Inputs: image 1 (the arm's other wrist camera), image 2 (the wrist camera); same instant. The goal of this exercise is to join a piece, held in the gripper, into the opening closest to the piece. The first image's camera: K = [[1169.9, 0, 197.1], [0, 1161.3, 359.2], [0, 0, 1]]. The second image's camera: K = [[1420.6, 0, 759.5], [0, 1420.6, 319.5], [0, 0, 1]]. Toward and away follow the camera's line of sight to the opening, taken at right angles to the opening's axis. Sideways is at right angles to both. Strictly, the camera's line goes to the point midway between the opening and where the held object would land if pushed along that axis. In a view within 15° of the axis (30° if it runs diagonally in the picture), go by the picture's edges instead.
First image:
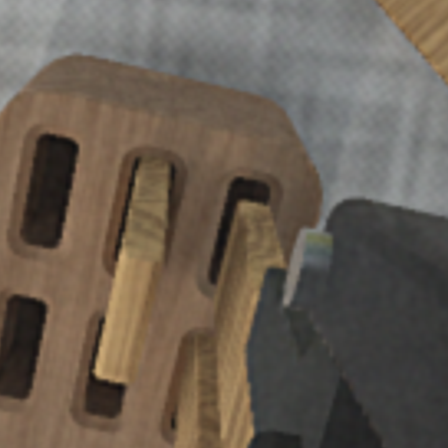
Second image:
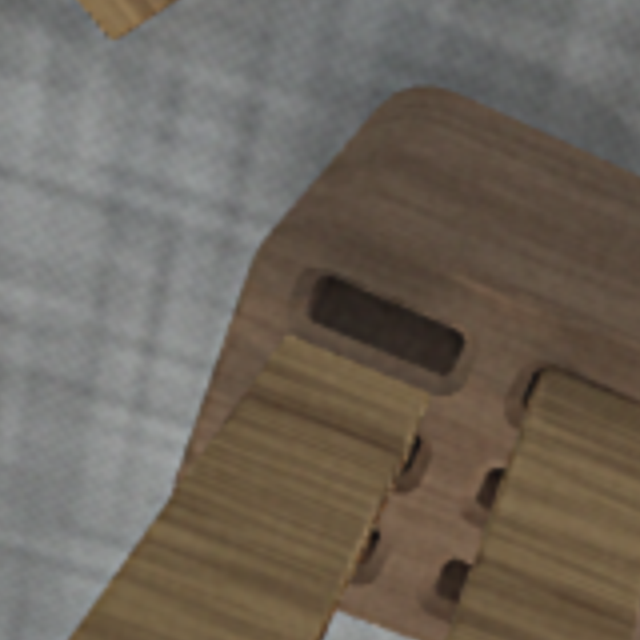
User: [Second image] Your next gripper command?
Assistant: It's lined up and straight, so guide it straight in.
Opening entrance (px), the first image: [239, 237]
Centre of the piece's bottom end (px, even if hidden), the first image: [241, 254]
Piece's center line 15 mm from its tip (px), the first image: [245, 283]
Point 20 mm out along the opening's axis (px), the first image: [244, 272]
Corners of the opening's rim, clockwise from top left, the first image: [232, 177], [273, 186], [245, 295], [205, 286]
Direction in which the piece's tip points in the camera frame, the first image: [-0.01, -0.35, 0.94]
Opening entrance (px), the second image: [381, 333]
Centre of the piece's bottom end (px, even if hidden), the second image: [354, 378]
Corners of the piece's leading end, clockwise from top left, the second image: [293, 339], [424, 393], [414, 416], [284, 363]
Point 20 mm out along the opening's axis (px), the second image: [330, 420]
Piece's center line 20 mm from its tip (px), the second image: [296, 477]
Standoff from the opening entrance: 11 mm
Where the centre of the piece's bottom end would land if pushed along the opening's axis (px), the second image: [380, 334]
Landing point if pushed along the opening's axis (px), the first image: [238, 236]
